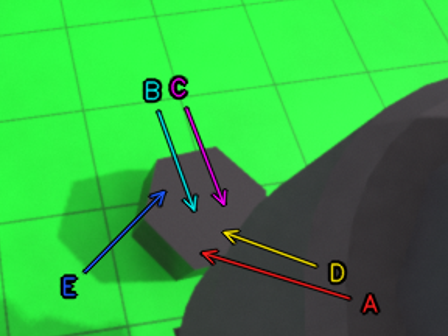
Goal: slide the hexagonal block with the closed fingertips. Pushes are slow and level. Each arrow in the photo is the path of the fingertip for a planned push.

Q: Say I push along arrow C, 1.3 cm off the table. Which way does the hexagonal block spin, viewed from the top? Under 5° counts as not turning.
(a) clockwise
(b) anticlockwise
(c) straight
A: a
